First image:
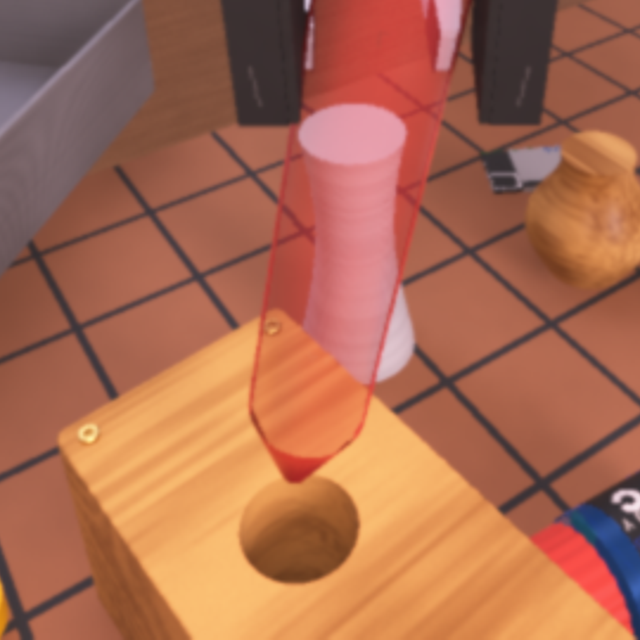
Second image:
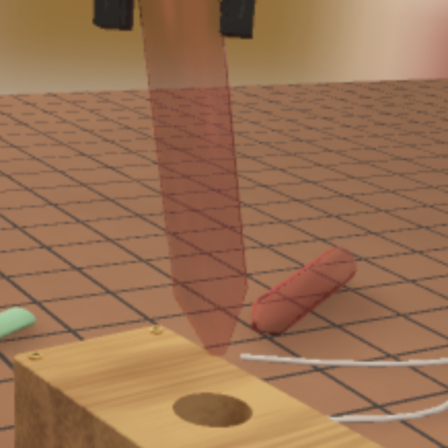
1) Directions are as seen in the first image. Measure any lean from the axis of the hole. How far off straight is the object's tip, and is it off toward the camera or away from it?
3°, away from the camera
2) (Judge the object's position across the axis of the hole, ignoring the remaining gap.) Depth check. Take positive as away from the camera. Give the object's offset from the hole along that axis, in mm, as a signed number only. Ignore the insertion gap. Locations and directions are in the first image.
-0.7
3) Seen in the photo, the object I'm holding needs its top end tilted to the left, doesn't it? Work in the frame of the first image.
Yes
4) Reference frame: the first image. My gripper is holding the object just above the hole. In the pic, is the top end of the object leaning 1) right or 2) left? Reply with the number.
1
